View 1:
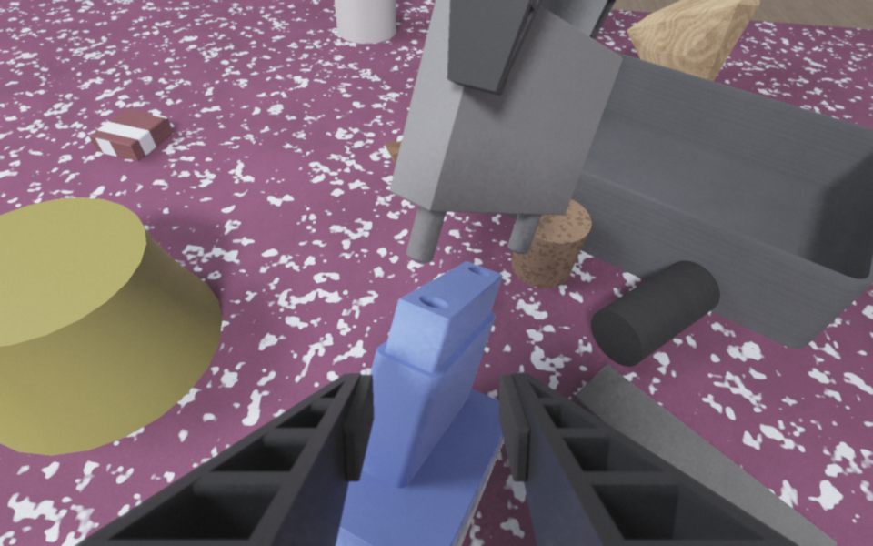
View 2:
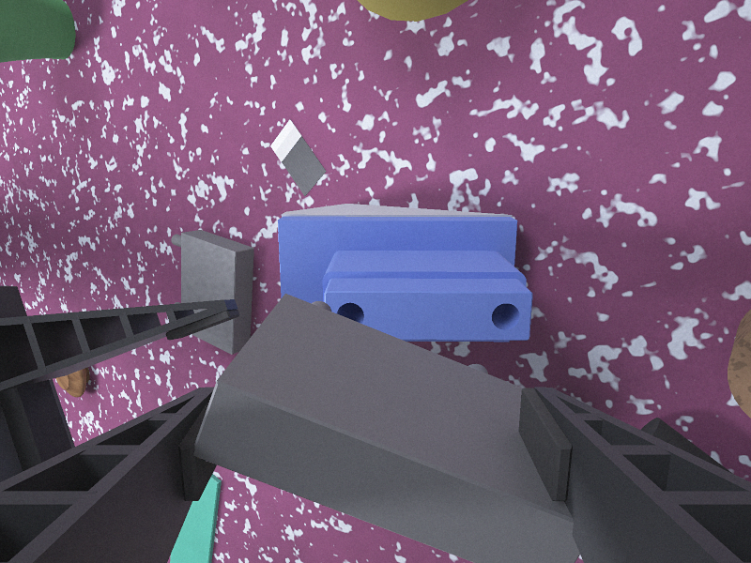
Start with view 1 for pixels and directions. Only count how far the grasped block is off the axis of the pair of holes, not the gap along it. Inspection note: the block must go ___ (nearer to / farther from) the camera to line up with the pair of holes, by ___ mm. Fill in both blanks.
Farther from, 9 mm

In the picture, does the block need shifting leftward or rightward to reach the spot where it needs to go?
It needs shifting leftward.

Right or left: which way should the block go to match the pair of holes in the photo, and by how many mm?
Left, 1 mm

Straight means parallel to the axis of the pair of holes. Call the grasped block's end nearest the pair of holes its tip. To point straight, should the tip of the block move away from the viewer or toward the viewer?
toward
